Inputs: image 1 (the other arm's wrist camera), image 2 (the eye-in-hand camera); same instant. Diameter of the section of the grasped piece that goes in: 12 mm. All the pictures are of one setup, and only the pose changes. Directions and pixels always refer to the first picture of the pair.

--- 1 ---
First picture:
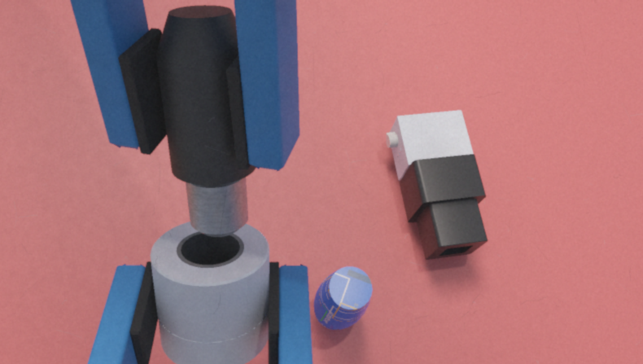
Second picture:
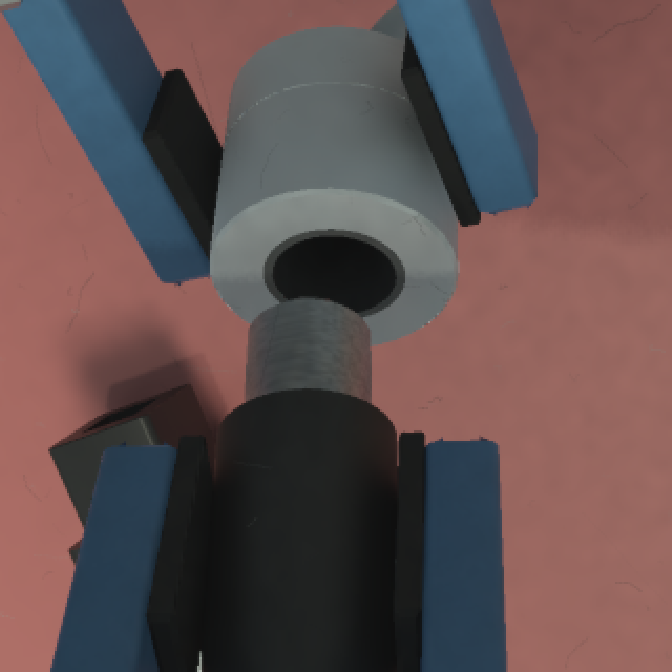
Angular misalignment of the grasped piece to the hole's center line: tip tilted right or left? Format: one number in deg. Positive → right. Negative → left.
2.1

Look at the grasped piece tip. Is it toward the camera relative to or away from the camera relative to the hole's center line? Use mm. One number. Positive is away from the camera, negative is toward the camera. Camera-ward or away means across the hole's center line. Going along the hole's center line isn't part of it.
0

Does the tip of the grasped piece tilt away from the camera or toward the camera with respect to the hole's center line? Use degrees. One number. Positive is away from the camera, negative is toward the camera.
-0.7

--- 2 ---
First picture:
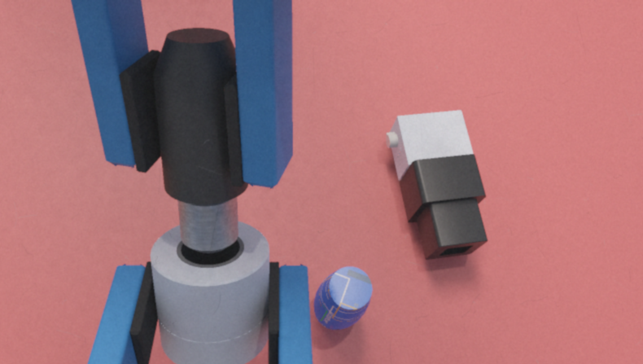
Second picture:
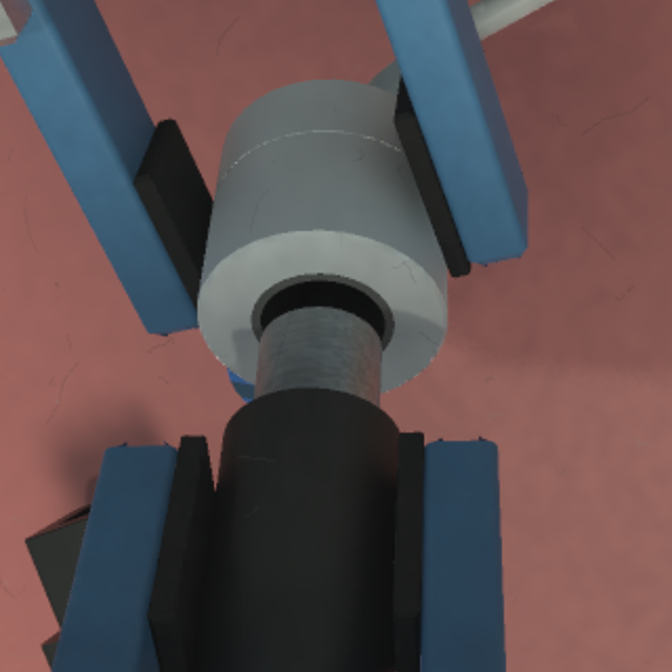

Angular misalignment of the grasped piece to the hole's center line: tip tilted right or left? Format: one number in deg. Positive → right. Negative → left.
0.0

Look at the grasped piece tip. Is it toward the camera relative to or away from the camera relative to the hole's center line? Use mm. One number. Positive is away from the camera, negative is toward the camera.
0

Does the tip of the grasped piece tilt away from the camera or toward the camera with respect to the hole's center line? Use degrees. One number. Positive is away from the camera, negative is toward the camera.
0.0

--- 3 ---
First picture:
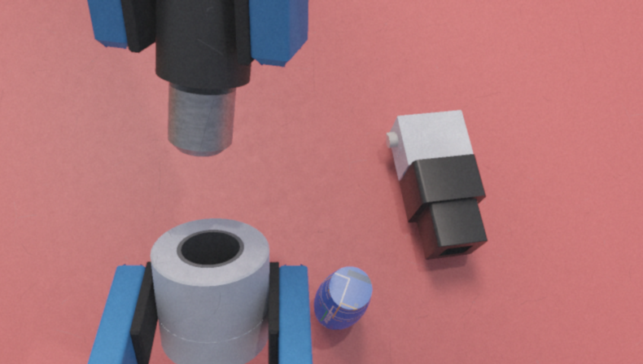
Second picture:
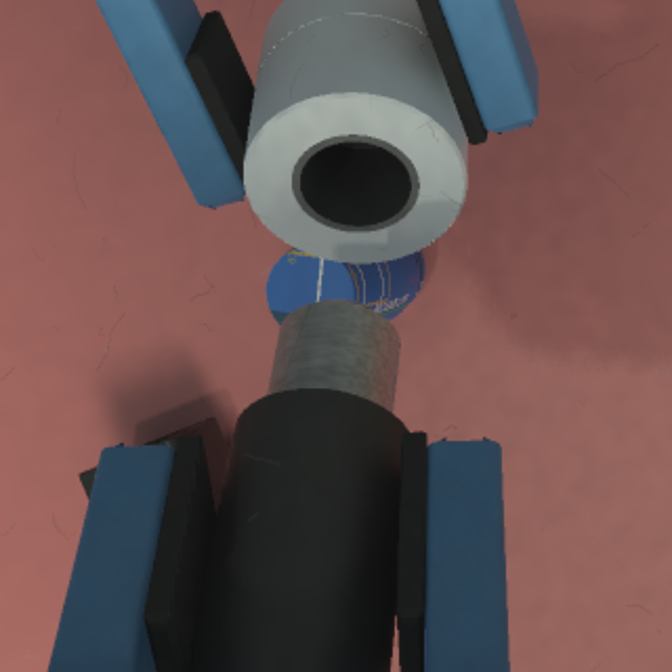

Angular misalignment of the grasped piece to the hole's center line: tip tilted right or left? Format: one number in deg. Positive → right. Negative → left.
-5.9

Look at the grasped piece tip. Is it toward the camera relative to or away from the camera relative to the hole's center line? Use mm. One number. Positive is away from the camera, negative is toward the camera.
-2

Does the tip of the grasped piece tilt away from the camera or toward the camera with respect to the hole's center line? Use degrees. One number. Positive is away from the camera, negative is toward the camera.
-2.5
